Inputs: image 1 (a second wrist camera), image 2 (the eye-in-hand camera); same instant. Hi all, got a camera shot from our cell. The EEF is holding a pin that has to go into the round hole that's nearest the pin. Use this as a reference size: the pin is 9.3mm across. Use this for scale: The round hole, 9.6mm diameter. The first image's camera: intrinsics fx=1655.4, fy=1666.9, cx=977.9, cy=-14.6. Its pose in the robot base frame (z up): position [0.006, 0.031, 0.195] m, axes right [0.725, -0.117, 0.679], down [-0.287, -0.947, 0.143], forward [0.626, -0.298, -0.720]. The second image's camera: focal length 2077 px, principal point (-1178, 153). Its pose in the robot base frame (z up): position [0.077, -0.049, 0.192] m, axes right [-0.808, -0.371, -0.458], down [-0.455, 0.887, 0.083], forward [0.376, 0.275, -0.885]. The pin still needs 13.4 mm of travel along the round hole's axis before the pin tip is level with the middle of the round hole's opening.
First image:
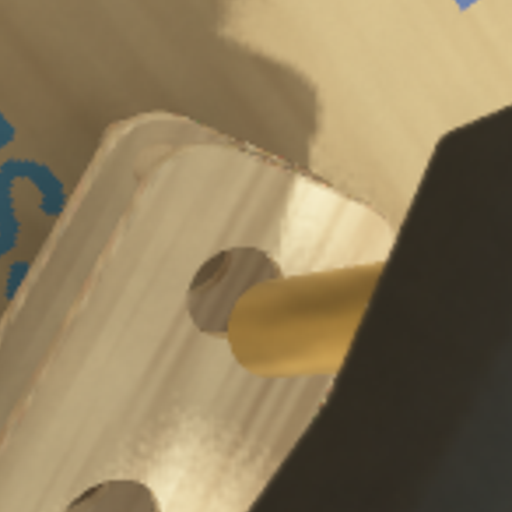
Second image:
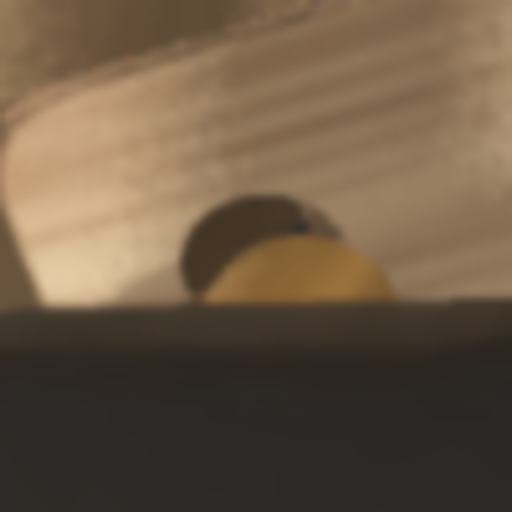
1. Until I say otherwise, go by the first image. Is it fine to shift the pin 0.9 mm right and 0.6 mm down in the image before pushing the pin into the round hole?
Not yet. Tilt the pin's back end 8° left and 18° down in the image, pivoting on its leading end. Then make that move, and push it straight in.
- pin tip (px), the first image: (276, 328)
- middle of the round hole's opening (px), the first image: (236, 292)
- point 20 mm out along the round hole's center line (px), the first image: (312, 352)
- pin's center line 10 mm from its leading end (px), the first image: (326, 322)
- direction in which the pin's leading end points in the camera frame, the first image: [-0.74, 0.19, 0.65]
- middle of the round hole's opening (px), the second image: (264, 265)
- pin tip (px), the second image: (306, 309)
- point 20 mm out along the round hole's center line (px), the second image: (318, 310)
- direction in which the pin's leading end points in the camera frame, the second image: [0.69, -0.25, 0.68]
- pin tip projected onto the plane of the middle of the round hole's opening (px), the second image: (271, 279)
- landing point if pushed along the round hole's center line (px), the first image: (227, 289)
